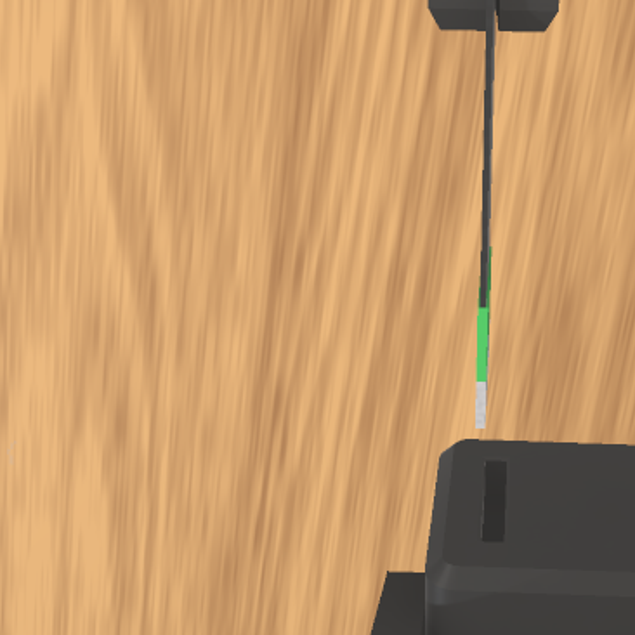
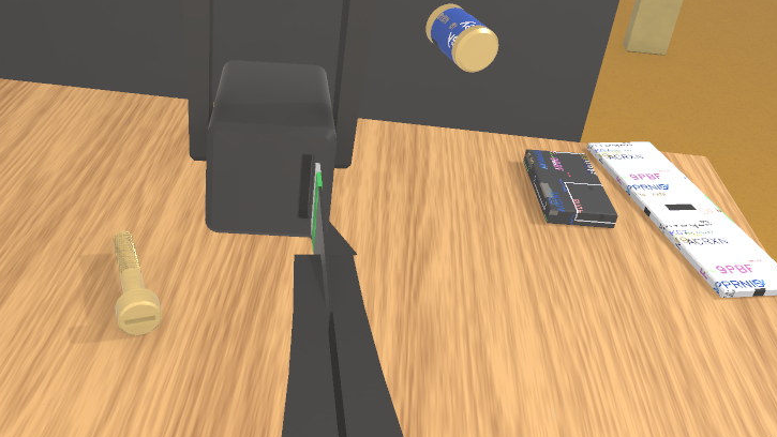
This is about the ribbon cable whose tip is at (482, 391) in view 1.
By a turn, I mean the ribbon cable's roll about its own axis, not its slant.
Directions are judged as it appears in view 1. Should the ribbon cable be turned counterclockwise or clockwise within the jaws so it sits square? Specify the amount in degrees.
Counterclockwise, 2°
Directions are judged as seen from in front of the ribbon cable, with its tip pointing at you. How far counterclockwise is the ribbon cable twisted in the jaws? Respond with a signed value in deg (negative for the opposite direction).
2
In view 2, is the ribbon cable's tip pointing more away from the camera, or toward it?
Away
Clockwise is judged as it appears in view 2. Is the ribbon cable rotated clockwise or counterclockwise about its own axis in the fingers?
Clockwise
